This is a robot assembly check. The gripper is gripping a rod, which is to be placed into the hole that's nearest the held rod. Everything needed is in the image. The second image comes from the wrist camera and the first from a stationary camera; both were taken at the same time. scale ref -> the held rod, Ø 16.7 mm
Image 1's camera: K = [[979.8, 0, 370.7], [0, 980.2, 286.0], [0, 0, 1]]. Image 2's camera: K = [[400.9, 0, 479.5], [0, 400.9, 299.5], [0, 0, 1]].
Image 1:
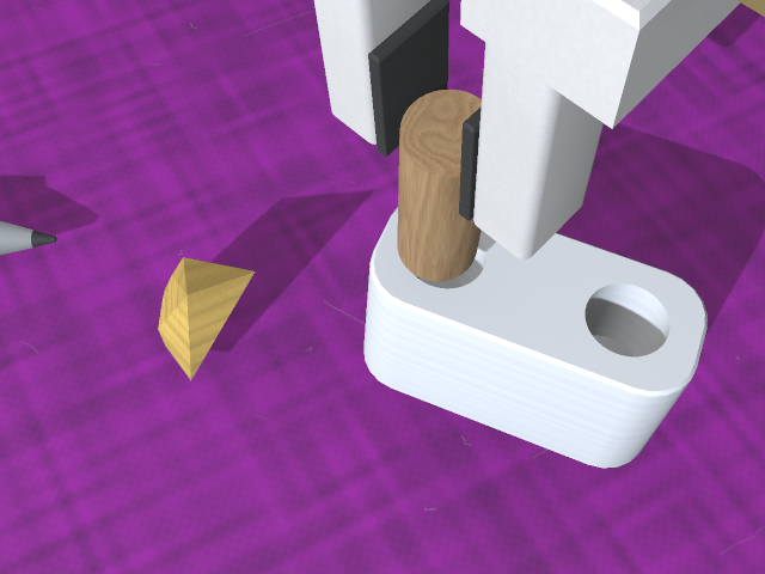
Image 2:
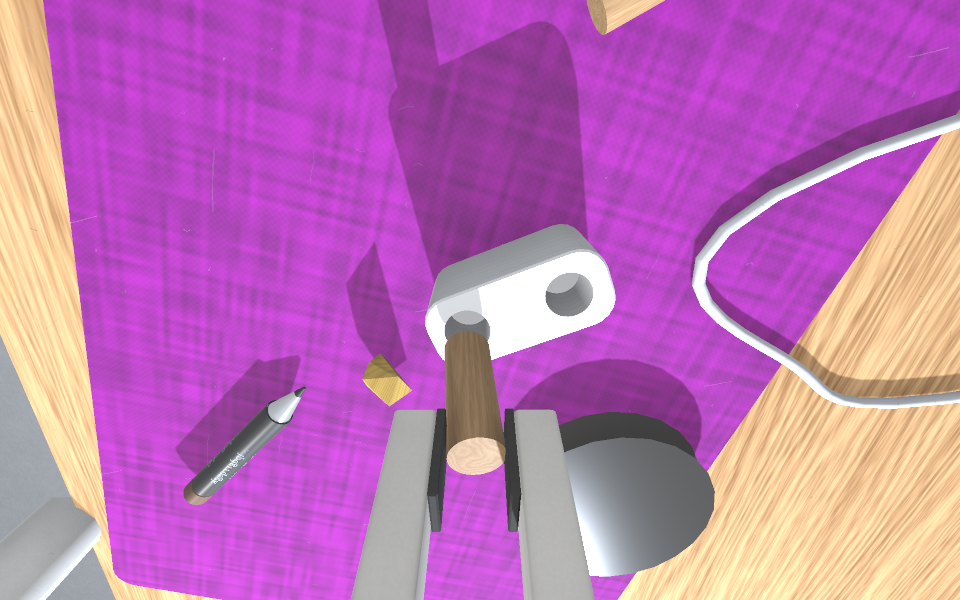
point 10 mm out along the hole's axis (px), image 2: [466, 344]
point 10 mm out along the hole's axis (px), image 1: [450, 226]
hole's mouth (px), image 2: [467, 331]
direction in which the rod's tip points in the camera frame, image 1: [0.02, 0.37, 0.93]
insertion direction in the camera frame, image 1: [-0.04, 0.53, 0.85]

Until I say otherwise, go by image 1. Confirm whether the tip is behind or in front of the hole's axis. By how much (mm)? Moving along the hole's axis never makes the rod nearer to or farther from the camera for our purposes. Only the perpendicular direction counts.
in front, 2.9 mm

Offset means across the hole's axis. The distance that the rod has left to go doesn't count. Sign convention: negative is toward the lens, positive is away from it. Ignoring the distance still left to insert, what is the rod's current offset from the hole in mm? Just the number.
-2.9

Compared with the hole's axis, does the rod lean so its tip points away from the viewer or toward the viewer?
away

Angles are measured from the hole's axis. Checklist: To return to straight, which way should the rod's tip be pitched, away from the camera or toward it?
The tip should be pitched 11.1° toward the camera.
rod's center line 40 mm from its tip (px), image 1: [448, 149]
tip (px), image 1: [437, 244]
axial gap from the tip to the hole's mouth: 7.1 mm
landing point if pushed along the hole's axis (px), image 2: [467, 339]

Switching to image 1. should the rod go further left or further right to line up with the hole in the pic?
further right

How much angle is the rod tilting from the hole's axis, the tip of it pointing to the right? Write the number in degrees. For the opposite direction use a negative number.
1.3
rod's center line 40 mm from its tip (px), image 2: [475, 439]
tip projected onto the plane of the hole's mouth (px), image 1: [434, 263]
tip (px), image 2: [466, 348]
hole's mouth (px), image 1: [445, 253]

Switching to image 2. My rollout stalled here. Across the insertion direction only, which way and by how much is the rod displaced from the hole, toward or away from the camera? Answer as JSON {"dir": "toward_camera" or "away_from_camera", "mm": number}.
{"dir": "away_from_camera", "mm": 3.6}

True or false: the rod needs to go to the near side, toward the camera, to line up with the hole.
True
